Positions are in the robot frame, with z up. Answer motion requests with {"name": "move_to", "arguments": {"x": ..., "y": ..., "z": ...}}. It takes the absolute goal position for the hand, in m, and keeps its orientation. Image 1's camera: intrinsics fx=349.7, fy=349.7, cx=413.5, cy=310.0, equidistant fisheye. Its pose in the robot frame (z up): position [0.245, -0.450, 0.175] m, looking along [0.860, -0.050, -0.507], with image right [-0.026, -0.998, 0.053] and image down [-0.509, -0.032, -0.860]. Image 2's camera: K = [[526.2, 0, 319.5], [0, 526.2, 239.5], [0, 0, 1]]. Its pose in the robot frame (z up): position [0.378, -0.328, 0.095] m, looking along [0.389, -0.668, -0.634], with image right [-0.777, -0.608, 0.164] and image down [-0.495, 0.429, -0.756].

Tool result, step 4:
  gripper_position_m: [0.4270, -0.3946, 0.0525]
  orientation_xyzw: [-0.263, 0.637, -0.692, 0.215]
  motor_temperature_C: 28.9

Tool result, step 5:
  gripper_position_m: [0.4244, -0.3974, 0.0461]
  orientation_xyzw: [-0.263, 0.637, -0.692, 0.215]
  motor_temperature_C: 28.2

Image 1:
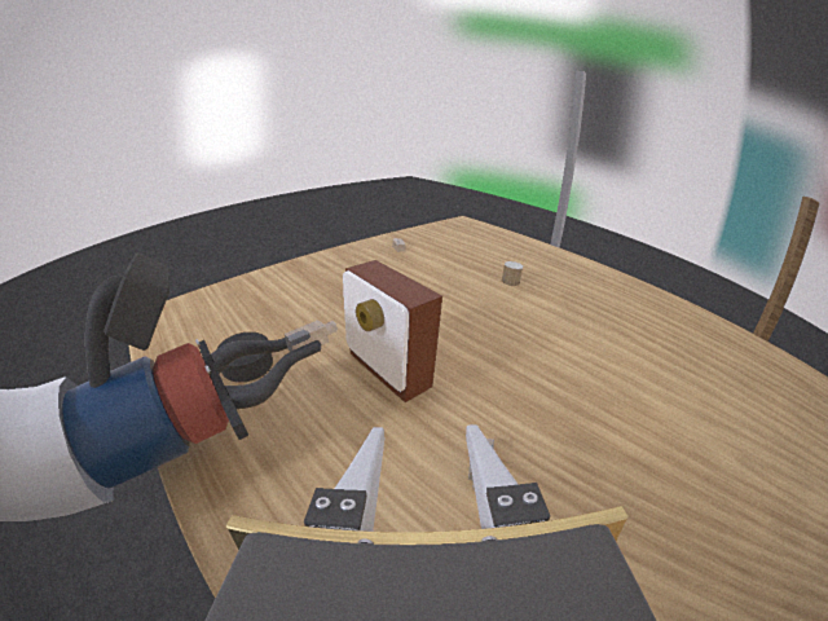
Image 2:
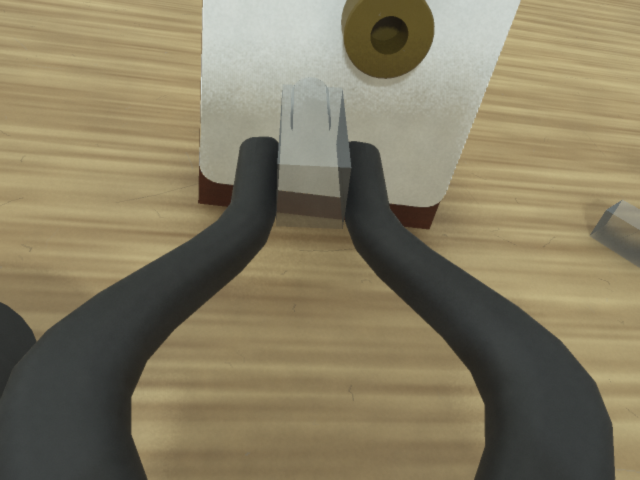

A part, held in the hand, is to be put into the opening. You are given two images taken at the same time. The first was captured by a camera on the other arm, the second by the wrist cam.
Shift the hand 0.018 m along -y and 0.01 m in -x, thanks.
{"name": "move_to", "arguments": {"x": 0.4144, "y": -0.4154, "z": 0.0461}}
